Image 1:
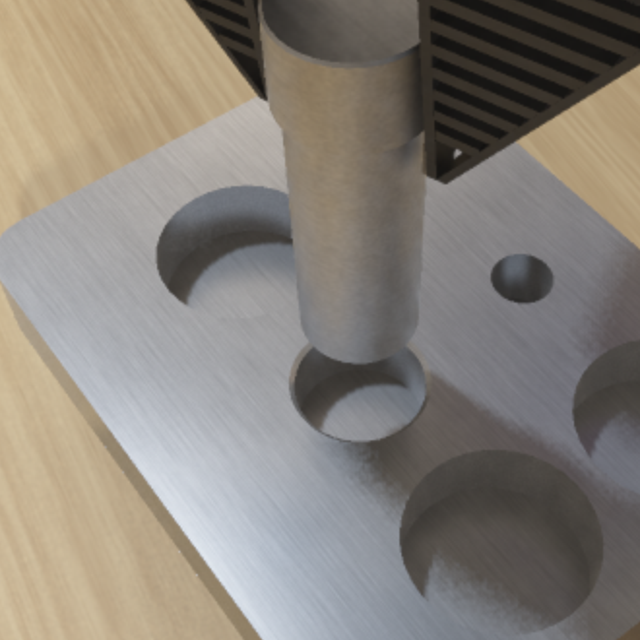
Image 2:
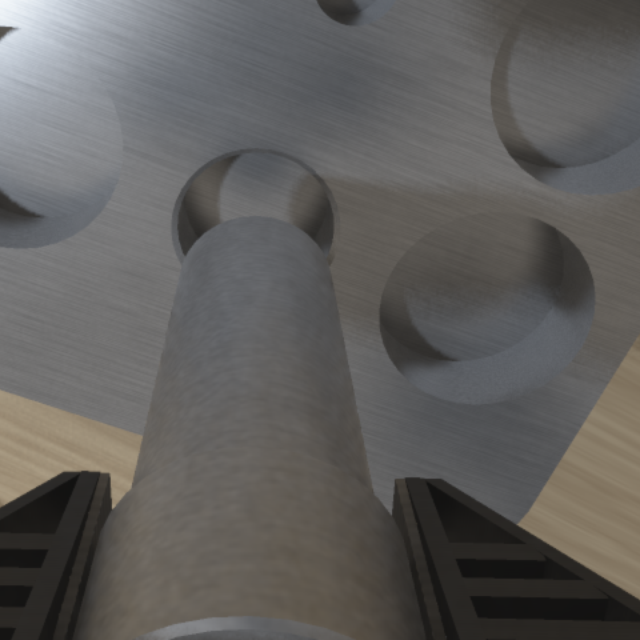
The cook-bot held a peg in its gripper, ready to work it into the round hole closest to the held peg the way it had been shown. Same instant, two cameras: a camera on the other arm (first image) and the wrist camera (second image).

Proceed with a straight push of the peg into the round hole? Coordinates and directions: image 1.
Yes. It's lined up and straight, so push it straight in.
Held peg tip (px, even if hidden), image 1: [359, 319]
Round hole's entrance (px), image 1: [360, 381]
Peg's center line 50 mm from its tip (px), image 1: [355, 137]
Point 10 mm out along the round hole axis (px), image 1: [359, 354]
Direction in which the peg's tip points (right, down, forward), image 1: [0.03, 0.55, 0.84]
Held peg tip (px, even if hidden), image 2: [255, 282]
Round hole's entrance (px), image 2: [255, 230]
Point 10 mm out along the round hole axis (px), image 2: [255, 251]
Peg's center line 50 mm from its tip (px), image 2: [251, 501]
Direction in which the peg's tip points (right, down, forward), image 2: [0.02, -0.37, 0.93]
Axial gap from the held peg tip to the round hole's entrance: 22.2 mm
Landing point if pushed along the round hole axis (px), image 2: [256, 231]
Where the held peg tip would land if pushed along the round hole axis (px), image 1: [360, 381]
